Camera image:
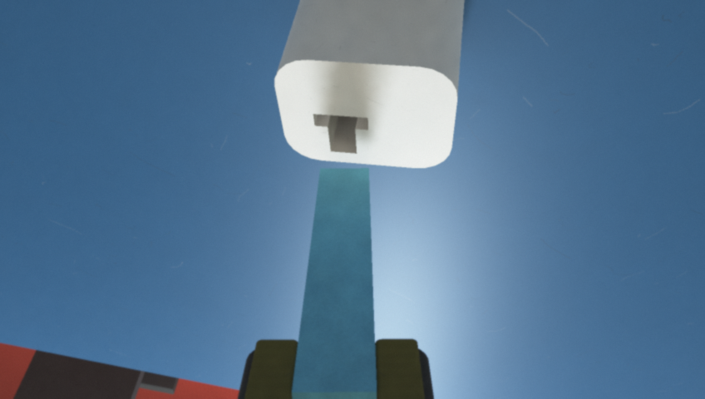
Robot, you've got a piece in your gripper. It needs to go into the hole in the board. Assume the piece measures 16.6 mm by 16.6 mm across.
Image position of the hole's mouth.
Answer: (342, 134)

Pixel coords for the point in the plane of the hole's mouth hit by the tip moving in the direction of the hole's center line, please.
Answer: (348, 170)

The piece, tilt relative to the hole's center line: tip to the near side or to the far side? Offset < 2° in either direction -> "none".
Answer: Far side

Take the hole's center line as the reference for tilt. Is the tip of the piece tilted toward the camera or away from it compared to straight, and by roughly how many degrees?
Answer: Away from the camera, 27°

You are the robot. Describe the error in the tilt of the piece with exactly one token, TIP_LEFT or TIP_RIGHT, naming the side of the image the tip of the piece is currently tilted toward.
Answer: TIP_LEFT

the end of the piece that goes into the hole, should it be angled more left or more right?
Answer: right

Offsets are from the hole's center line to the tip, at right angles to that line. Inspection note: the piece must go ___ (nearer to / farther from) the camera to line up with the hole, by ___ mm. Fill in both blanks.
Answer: Nearer to, 18 mm

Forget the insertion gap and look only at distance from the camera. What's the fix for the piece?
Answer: Move it toward the camera.

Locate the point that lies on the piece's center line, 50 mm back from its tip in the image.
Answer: (341, 272)

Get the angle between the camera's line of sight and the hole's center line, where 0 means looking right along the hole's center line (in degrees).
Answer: 49°

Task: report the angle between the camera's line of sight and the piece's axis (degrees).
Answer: 27°

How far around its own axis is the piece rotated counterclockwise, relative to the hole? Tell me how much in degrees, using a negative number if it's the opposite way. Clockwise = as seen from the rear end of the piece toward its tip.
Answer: 0

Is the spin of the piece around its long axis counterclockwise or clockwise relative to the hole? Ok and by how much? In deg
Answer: 0°

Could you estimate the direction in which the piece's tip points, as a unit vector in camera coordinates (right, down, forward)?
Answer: [0.01, -0.47, 0.88]

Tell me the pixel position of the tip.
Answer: (345, 189)
